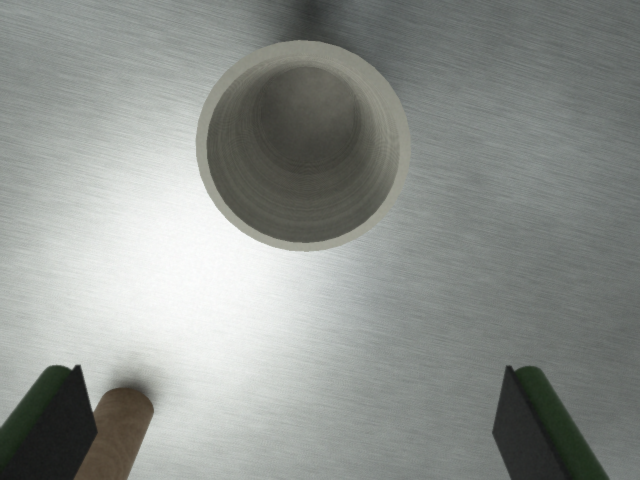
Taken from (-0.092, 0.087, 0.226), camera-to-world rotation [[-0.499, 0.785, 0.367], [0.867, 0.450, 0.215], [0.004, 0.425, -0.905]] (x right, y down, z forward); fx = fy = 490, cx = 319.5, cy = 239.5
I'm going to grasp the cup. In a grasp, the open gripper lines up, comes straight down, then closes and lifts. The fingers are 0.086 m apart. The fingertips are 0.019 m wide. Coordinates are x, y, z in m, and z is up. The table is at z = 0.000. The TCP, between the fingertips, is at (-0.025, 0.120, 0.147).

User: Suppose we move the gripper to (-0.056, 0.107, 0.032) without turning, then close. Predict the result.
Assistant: It's held firmly, and lifts cleanly.
